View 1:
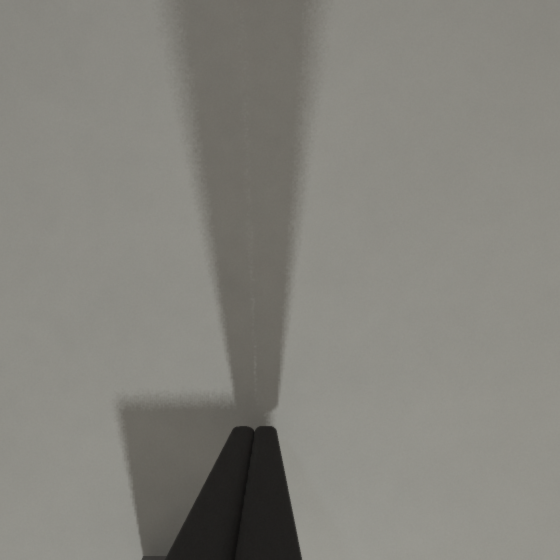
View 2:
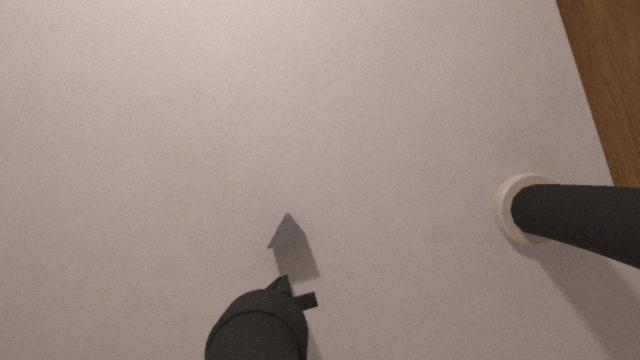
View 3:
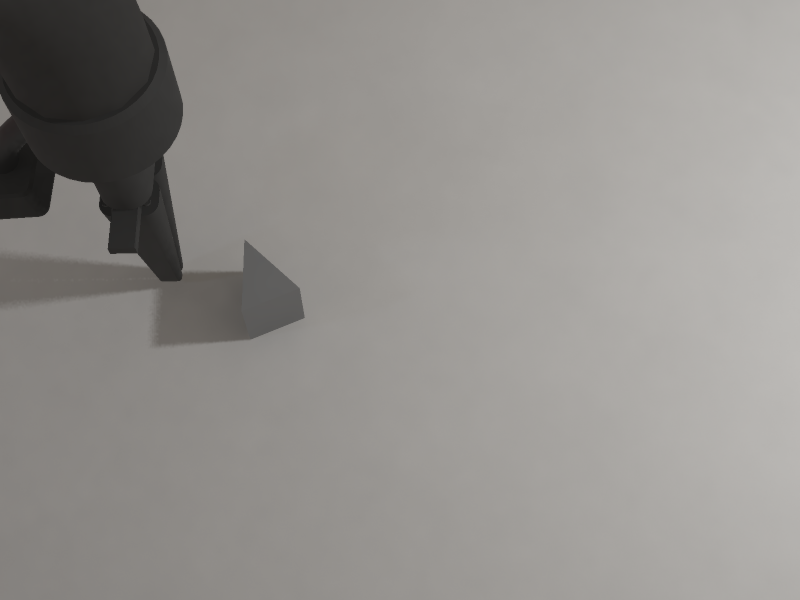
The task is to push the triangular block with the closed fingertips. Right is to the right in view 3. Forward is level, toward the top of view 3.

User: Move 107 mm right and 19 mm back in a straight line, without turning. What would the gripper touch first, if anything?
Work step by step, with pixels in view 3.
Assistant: Path of the gripper's tip: (171, 272) to (346, 302)
Height above the table: 8 mm to 8 mm
After 40 mm, a finger hits the triangular block at (243, 263).
Answer: The triangular block
